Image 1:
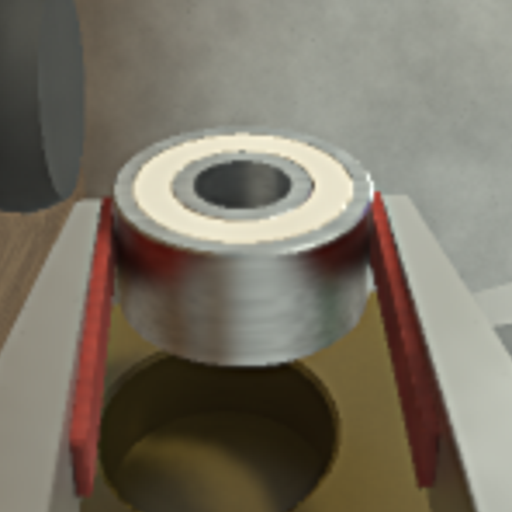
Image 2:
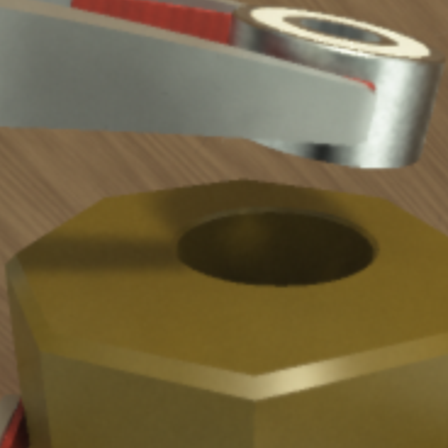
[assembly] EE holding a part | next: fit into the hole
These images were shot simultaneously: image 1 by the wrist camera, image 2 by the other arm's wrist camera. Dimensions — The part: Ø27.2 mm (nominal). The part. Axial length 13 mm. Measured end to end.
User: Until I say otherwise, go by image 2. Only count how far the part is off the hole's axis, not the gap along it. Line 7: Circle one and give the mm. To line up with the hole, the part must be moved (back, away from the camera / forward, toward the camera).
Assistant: Back, away from the camera, 3.6 mm

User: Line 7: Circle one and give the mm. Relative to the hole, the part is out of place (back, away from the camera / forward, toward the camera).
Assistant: Forward, toward the camera, 3.6 mm

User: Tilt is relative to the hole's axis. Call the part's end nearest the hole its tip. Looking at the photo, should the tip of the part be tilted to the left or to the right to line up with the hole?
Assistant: To the right.

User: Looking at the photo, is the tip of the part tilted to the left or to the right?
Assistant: To the left.

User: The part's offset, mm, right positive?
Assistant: 5.4 mm

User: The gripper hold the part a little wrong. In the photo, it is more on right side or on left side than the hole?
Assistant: Right side
